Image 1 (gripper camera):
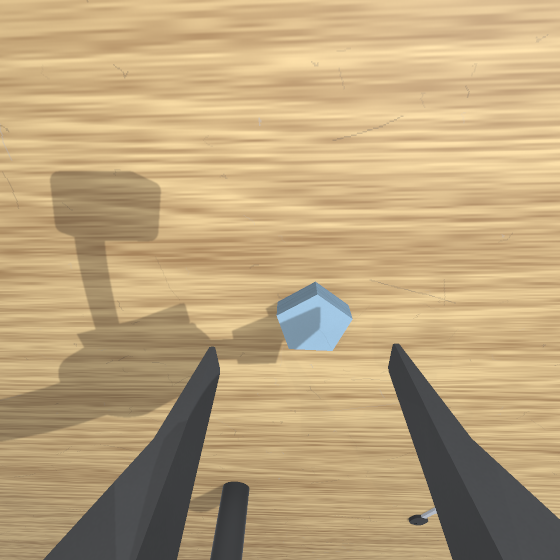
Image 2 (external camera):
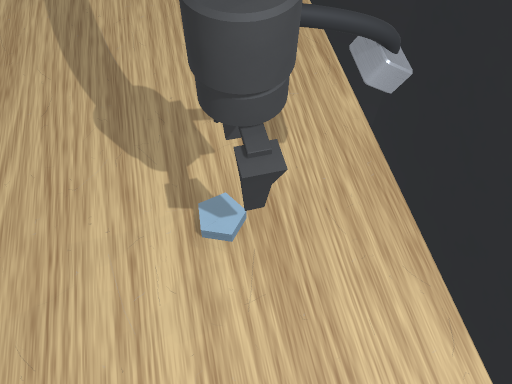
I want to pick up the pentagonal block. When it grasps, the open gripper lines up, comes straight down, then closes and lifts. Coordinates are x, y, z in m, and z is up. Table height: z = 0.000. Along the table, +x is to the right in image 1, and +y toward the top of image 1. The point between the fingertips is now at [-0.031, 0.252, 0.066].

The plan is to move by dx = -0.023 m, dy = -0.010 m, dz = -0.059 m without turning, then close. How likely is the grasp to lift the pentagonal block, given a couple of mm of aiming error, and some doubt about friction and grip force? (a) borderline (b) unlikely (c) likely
b
